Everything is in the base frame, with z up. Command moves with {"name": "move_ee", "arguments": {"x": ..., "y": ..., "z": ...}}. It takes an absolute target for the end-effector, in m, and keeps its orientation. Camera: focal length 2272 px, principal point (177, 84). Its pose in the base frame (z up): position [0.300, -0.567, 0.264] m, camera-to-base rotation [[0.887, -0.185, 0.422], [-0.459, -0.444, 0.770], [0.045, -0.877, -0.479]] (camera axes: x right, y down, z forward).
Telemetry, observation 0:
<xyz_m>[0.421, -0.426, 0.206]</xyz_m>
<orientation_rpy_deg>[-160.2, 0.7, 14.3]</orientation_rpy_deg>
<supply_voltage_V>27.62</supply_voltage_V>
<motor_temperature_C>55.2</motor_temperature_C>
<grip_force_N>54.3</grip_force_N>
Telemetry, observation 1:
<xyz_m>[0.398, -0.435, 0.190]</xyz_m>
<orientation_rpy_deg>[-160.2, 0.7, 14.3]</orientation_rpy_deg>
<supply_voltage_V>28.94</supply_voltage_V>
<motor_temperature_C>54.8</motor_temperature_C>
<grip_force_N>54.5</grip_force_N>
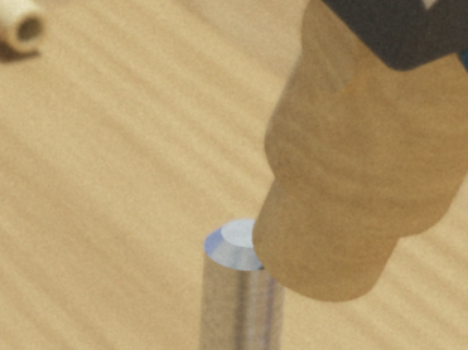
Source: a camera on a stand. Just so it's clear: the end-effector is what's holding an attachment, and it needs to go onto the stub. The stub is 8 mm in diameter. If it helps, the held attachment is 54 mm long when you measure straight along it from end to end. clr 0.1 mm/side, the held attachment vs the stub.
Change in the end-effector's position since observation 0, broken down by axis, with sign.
[-0.023, -0.009, -0.016]
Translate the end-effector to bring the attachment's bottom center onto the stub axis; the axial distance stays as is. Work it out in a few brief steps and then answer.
Now at [0.398, -0.435, 0.190]
Move by [-0.002, 0.008, 0.000]
x: 0.398 - 0.002 = 0.396
y: -0.435 + 0.008 = -0.427
z: 0.190 + 0.000 = 0.190
So: {"name": "move_ee", "arguments": {"x": 0.396, "y": -0.427, "z": 0.190}}
